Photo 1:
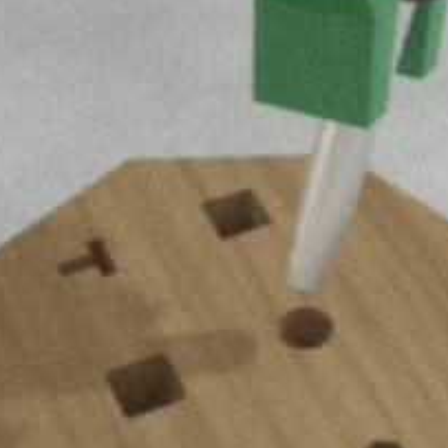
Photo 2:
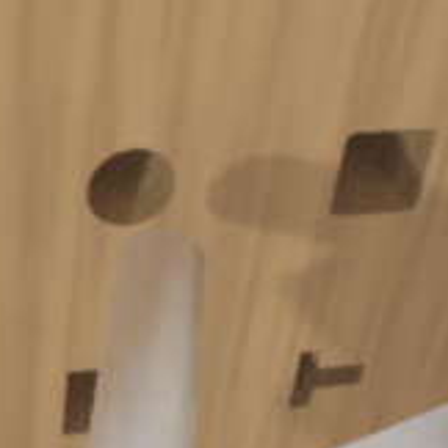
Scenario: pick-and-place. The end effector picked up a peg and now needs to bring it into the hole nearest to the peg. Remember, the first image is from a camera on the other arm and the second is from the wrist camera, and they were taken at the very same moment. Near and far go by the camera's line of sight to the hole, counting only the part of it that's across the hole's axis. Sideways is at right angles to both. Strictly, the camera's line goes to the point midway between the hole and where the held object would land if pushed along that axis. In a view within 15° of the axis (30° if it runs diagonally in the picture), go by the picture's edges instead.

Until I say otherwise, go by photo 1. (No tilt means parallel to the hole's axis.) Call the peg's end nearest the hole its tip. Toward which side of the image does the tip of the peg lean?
Left
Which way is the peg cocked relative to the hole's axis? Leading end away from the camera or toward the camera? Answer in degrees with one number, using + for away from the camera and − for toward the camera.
-15.9
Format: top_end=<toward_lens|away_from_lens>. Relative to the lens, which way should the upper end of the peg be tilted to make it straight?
top_end=toward_lens
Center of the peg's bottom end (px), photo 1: (304, 281)
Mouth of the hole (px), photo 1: (305, 327)
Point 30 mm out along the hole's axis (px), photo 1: (302, 206)
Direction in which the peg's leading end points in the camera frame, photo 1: [-0.27, 0.79, 0.55]
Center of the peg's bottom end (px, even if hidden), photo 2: (162, 254)
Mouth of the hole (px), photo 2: (131, 188)
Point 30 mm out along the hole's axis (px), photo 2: (217, 370)
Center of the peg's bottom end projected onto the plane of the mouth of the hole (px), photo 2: (130, 187)
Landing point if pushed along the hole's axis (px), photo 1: (305, 328)
